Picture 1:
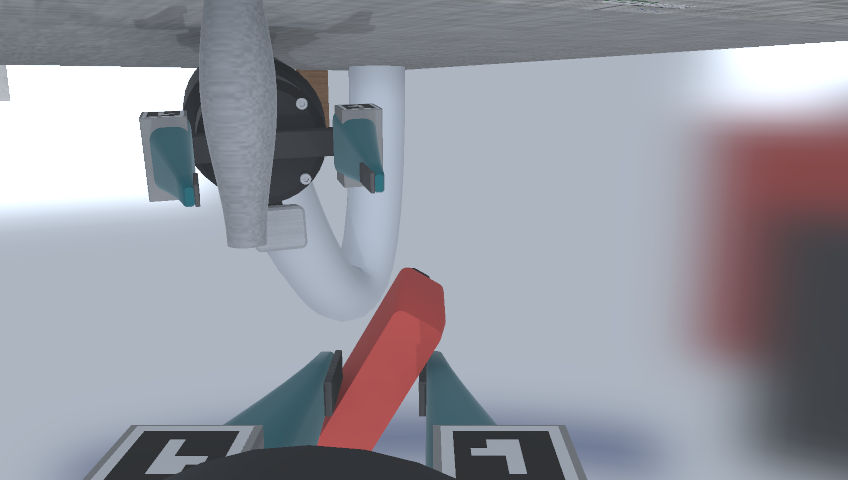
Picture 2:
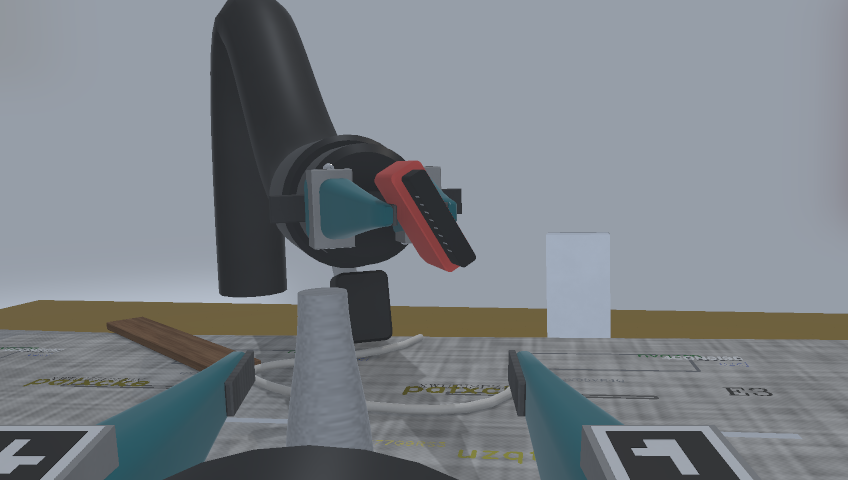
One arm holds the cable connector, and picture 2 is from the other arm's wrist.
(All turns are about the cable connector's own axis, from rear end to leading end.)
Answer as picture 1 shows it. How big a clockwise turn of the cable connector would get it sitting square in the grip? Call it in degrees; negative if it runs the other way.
-30

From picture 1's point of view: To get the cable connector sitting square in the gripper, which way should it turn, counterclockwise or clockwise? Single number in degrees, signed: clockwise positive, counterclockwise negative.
-30

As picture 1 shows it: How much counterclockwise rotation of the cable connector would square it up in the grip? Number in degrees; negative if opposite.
30

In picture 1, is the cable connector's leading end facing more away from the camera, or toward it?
Away

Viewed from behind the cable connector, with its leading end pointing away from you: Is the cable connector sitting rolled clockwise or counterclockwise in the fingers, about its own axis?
Clockwise
